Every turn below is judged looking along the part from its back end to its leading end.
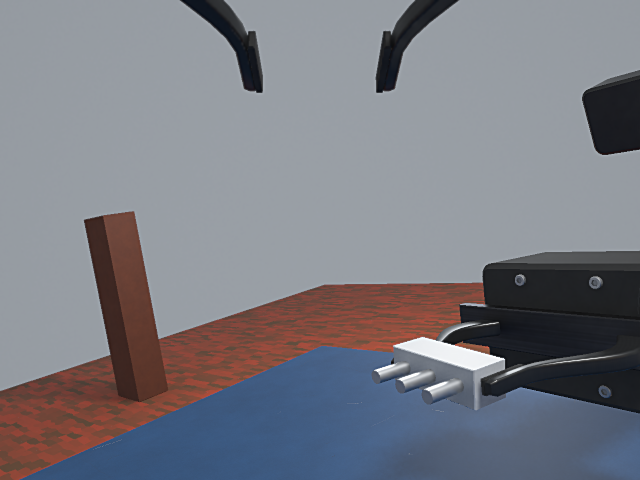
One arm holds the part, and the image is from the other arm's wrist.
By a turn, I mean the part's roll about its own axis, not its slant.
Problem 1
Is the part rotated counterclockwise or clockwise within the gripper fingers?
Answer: counterclockwise

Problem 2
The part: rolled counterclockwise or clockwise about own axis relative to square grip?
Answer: counterclockwise
